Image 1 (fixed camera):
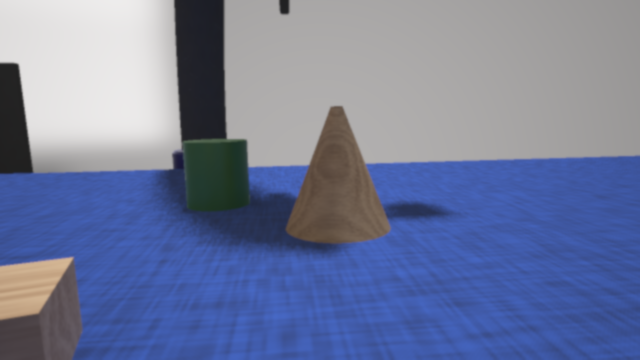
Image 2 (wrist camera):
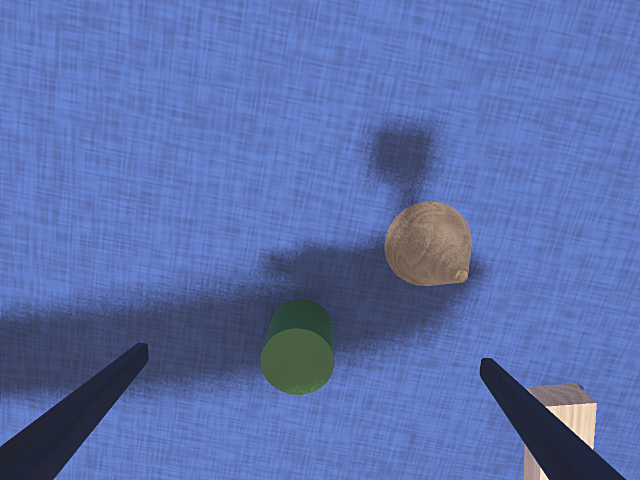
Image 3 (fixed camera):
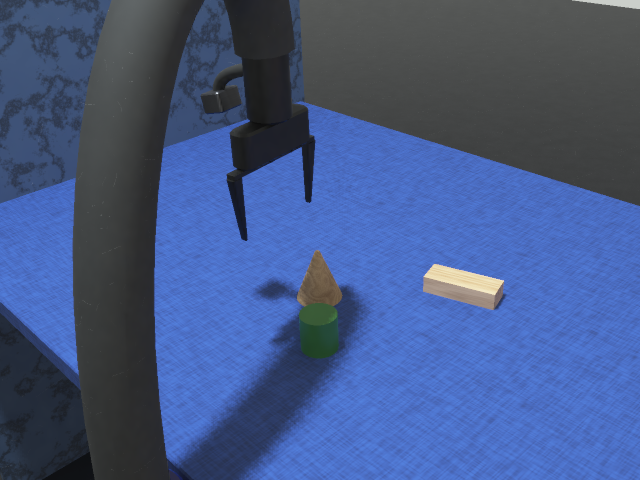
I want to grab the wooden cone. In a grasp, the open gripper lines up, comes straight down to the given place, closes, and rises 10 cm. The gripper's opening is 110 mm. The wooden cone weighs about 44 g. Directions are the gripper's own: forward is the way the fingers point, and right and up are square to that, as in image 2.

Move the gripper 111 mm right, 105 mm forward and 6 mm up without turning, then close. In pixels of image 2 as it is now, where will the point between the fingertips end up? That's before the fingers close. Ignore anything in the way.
(508, 265)

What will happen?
It's held firmly, and lifts cleanly.

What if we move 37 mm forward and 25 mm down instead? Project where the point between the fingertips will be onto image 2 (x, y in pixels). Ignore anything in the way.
(313, 367)

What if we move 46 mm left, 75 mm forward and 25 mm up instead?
(227, 231)

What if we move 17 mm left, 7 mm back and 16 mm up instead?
(260, 320)

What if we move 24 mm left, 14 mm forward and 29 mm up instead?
(250, 260)

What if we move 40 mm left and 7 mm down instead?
(194, 374)

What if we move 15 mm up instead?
(316, 316)

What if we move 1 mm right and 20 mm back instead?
(316, 395)
